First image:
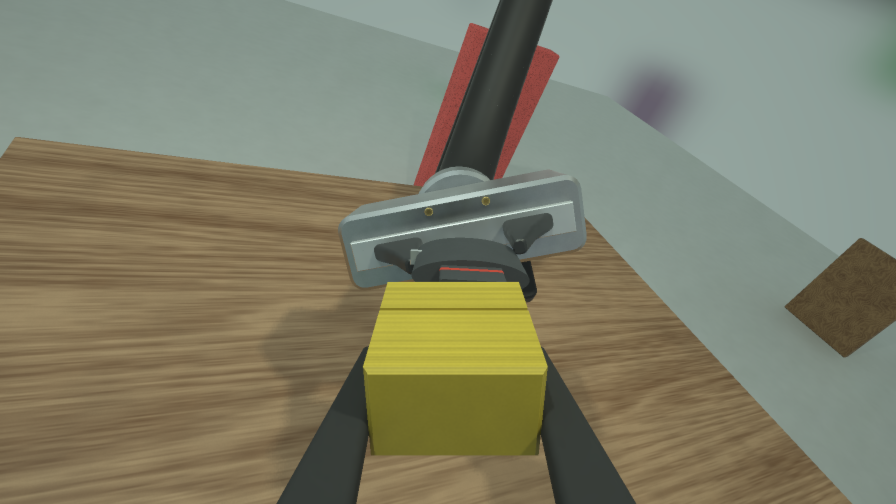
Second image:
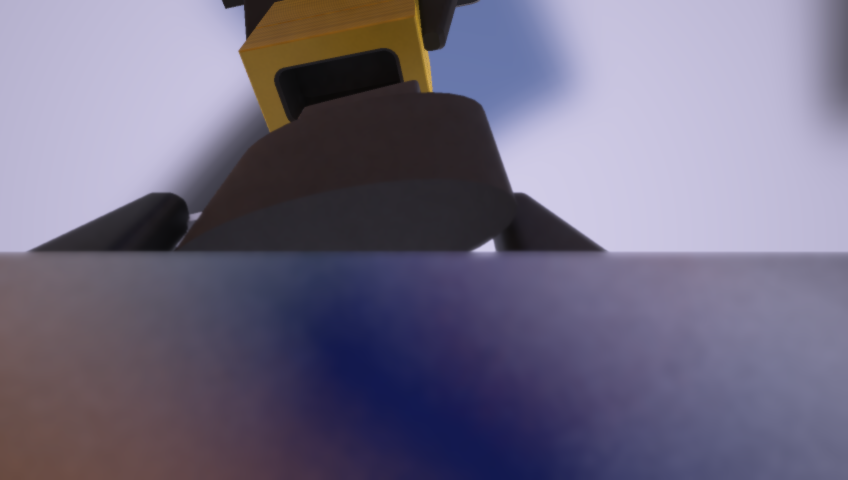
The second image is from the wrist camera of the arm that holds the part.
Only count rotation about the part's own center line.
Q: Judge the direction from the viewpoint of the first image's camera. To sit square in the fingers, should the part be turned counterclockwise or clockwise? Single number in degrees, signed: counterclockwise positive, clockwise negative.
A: +14

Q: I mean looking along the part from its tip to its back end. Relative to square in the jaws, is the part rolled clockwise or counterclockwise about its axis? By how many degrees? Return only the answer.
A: 14 deg clockwise

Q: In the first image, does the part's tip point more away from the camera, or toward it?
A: Toward
